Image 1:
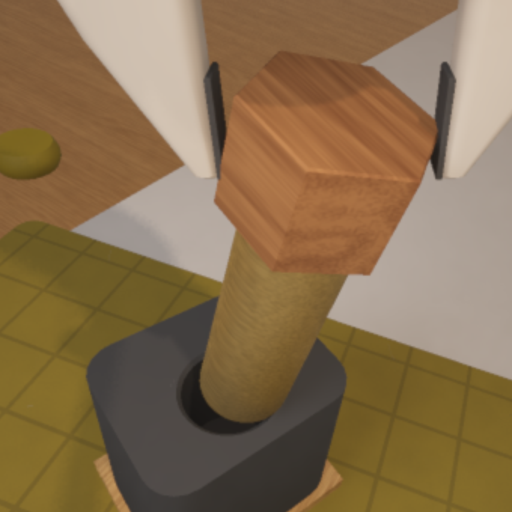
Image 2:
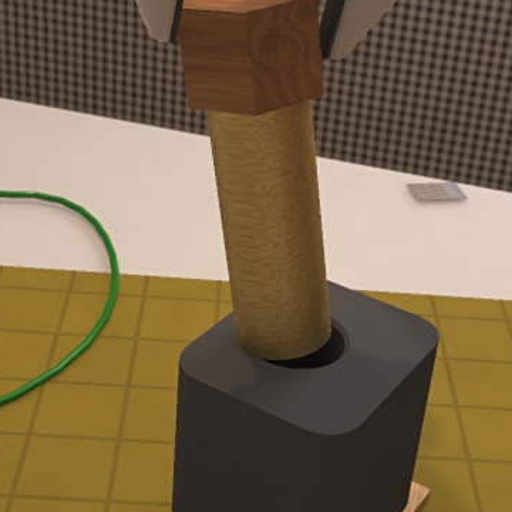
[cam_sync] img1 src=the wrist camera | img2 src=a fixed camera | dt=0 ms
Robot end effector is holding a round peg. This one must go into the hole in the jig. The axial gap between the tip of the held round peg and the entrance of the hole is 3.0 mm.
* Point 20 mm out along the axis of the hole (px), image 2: (301, 284)
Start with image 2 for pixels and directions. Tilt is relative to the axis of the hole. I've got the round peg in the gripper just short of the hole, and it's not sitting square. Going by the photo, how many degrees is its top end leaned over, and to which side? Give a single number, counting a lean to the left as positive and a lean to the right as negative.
11°
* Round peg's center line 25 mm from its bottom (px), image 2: (276, 265)
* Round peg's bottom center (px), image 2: (284, 333)
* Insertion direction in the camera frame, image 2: [-0.10, 0.85, 0.51]
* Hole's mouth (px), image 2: (295, 336)
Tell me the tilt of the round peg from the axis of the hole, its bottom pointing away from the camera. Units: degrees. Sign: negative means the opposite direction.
-2
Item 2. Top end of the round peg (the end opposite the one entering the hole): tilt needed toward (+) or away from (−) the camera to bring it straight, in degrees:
2°
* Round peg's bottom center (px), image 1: (245, 379)
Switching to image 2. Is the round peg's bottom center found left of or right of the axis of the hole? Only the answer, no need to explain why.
Left
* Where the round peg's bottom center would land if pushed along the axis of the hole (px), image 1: (245, 384)
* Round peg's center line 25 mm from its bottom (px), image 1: (259, 341)
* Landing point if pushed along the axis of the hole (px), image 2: (283, 341)
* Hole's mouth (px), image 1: (230, 387)
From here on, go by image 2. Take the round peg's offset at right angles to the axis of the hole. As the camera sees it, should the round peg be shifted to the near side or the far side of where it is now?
the far side
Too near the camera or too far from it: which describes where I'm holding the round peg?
Too near the camera.
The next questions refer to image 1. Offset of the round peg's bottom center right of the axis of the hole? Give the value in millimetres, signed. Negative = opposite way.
5.0
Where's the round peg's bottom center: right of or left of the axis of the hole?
Right
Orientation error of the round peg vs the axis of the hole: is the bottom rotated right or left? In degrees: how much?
Left, 9°
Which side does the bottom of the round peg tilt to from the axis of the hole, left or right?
Left
